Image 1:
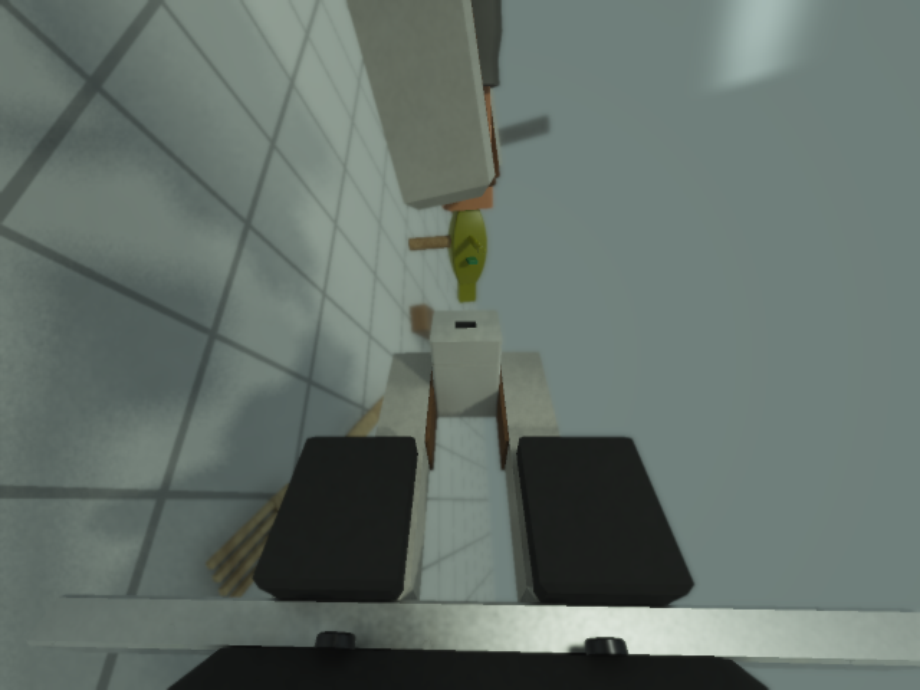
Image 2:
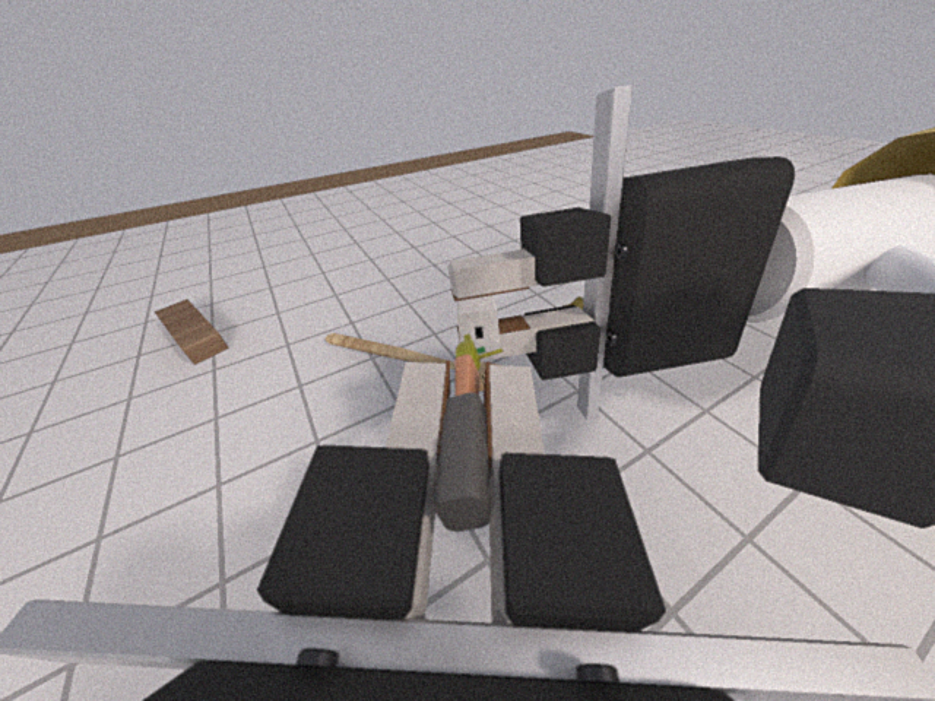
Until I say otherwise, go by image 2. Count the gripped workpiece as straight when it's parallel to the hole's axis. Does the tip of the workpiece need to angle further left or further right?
Further left
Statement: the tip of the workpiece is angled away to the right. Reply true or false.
true
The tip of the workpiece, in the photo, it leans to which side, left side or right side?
right
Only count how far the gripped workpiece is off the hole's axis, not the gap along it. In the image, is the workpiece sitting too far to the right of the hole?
No
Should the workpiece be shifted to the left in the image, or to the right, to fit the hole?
It should be shifted to the right.
